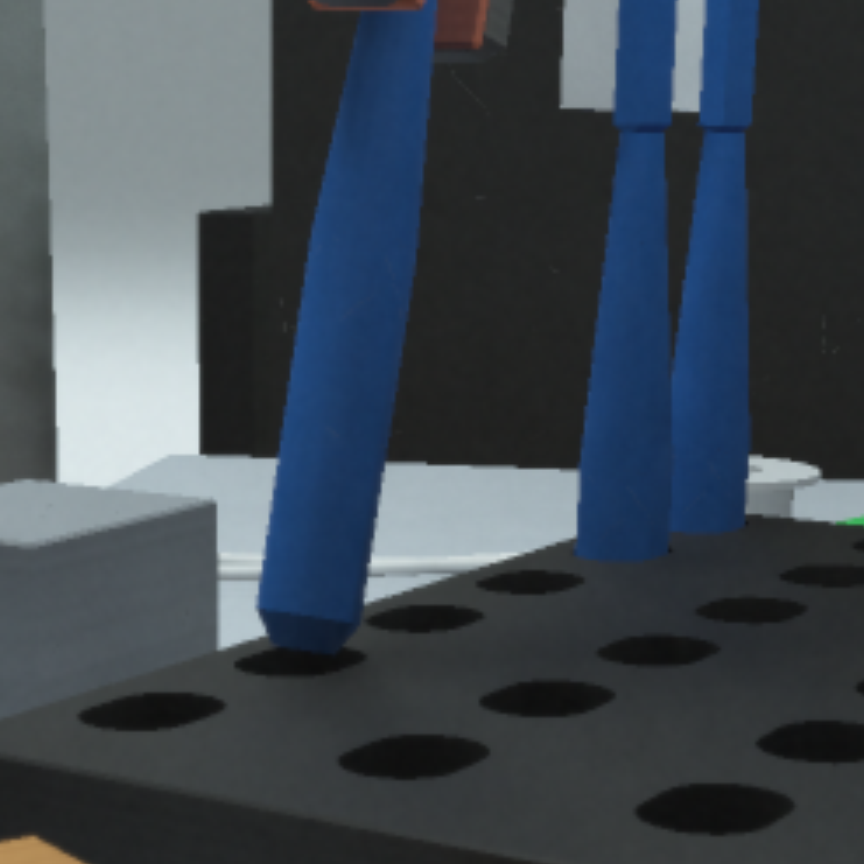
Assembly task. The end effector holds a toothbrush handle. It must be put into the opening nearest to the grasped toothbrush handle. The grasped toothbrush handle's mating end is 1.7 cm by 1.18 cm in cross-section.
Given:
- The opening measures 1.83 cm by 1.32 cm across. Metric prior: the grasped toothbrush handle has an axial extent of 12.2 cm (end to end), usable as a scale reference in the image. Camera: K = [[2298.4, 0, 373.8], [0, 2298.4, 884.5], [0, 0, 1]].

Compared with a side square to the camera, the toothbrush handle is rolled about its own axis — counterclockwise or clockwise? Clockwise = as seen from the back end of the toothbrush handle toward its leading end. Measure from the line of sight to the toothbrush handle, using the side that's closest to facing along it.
clockwise

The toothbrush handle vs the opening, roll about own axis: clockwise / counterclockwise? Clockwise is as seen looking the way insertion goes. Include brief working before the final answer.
Across its leading end, its midline runs from (275, 645) to (332, 654)
Matched to the opening, that would run from (279, 646) to (328, 654)
So it's rolled about 22° counterclockwise
Answer: counterclockwise

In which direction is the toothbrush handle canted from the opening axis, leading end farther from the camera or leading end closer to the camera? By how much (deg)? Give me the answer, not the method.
closer, 13 degrees

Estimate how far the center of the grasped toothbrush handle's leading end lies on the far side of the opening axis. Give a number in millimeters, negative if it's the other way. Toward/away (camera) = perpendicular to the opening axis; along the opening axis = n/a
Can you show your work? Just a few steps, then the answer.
Leading end at (303, 650), opening at (300, 660)
Gap along the axis ≈ 1.7 mm
Pushed straight in, it lands at (303, 664)
Its miss has a component of 3.5 px closer to the camera
Scale that way ≈ 1.89 px/mm
Offset = 3.5 / 1.89 = 1.9 mm
Answer: -1.9

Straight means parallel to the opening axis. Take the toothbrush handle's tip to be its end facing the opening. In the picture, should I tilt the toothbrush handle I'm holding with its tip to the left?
No

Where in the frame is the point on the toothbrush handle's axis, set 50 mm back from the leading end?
(367, 227)

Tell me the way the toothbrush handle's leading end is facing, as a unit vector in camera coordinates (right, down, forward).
[-0.15, 0.98, 0.09]

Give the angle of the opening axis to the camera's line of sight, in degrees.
77 degrees

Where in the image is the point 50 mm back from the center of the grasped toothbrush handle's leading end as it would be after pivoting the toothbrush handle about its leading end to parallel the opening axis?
(305, 215)
